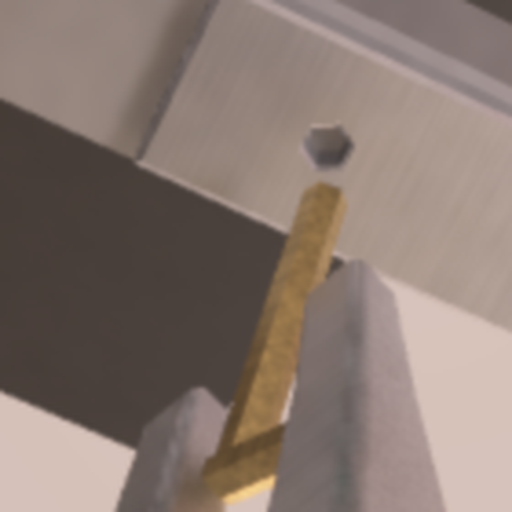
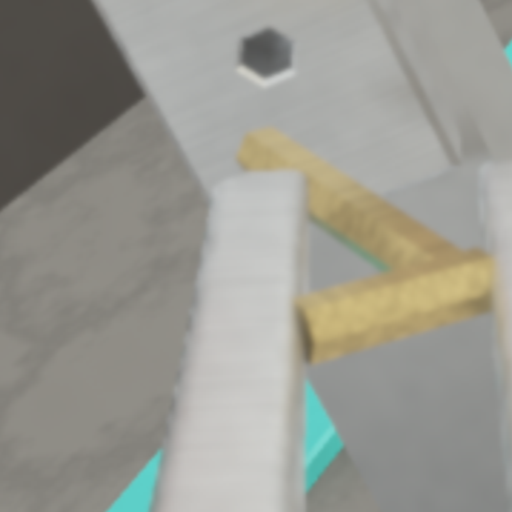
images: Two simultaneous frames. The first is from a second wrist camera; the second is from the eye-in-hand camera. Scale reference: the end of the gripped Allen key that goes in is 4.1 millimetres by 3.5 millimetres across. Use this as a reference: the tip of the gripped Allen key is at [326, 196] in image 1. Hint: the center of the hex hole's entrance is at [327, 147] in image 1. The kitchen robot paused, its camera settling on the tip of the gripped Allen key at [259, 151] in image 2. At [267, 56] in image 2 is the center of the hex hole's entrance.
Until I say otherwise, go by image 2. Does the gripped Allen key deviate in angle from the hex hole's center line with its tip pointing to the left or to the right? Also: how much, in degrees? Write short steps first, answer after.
Tip at [259, 151]
30 mm back along its center line: [452, 282]
If it were straight, that would be at [243, 398]
The difference has a component of 201.5 px to the right
At about 16.14 px/mm, that's 201.5 / 16.14 = 12.5 mm
Its tail end leans asin(12.5 / 30) = 25° that way, so its tip points to the left
Answer: Left, 25 degrees
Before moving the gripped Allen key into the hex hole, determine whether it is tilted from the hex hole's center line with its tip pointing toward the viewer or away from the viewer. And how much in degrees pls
Away, 14 degrees
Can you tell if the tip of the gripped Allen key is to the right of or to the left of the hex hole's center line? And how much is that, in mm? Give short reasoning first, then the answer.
Tip at [259, 151], hex hole at [267, 56]
Gap along the axis ≈ 14.6 mm
Pushed straight in, it lands at [265, 57]
Its miss has a component of 1.6 px to the left
Scale that way ≈ 12.76 px/mm
Offset = 1.6 / 12.76 = 0.1 mm
Answer: Left, 0.1 mm
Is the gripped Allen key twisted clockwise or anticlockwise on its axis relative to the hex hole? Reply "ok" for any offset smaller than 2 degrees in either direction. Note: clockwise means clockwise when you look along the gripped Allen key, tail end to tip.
Clockwise
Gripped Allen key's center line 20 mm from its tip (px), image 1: [271, 366]
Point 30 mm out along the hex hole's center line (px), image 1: [323, 260]
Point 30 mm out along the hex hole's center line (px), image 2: [254, 266]
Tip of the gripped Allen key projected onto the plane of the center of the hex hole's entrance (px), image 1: [327, 146]
